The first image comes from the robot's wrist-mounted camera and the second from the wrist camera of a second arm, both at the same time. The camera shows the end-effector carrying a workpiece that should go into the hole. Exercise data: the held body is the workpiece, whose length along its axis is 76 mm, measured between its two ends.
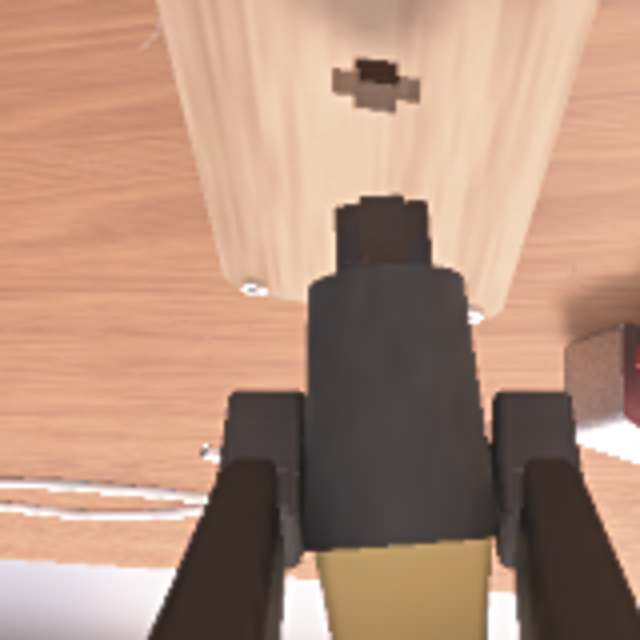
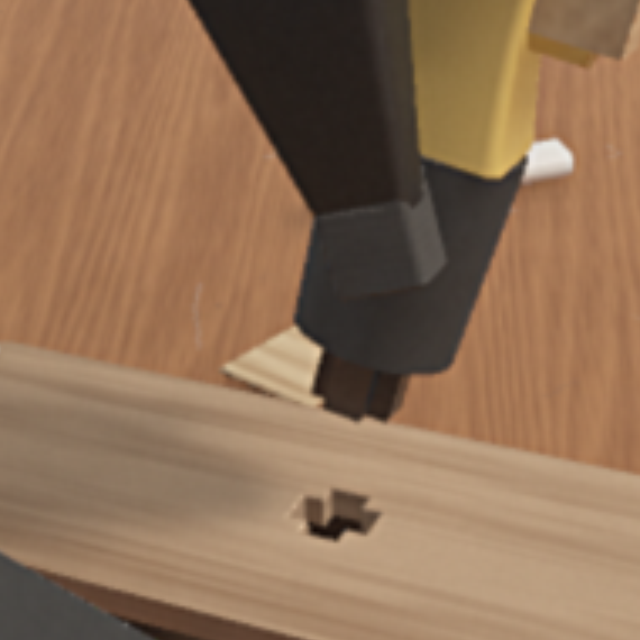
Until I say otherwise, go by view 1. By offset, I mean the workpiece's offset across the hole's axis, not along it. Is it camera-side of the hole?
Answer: No.
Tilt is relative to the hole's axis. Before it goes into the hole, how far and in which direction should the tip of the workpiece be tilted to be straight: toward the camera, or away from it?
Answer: 10° away from the camera
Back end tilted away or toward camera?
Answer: away
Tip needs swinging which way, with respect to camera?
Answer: Away from the camera.
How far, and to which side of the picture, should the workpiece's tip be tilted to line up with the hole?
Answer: 11° to the right
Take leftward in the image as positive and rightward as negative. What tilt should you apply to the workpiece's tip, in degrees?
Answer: -11°
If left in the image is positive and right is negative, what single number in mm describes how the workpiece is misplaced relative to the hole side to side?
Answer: -2.8 mm
